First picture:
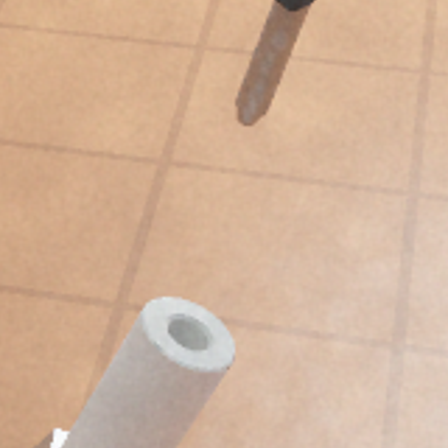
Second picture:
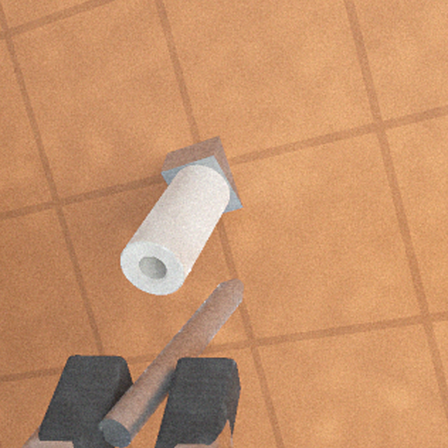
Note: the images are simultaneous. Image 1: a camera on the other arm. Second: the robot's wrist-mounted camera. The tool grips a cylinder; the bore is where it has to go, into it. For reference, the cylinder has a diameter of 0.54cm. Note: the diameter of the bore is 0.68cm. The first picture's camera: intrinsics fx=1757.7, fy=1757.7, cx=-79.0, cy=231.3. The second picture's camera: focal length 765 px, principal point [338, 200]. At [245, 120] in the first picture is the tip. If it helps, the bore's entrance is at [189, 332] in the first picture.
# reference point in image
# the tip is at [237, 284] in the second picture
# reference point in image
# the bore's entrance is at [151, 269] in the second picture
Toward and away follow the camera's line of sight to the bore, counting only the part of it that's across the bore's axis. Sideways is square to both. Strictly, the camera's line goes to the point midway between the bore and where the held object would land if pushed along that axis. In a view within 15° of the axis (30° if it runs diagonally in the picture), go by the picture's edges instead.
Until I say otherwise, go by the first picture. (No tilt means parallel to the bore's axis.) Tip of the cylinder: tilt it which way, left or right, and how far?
7° to the left
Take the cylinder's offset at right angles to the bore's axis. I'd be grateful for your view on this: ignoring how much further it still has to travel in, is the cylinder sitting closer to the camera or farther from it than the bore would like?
farther
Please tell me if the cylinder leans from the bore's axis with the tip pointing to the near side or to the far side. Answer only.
Far side
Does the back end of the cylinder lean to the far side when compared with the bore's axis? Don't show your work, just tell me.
No
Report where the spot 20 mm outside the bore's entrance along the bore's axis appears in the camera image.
[249, 237]
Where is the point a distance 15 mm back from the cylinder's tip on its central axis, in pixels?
[275, 45]
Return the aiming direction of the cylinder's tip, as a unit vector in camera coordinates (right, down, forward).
[-0.18, 0.73, 0.66]
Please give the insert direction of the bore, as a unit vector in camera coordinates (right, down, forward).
[-0.34, 0.72, 0.60]
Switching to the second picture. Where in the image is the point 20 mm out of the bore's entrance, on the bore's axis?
[115, 326]
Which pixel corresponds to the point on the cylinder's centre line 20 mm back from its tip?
[188, 344]
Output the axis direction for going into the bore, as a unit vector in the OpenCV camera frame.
[0.18, -0.53, 0.83]
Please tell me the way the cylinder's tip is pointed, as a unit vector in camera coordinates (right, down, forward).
[0.31, -0.42, 0.85]
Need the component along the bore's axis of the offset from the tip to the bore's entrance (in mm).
19.6
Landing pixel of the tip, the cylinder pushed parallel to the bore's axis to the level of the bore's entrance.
[263, 228]
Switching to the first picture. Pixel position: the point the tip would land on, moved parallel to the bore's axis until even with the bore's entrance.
[192, 210]
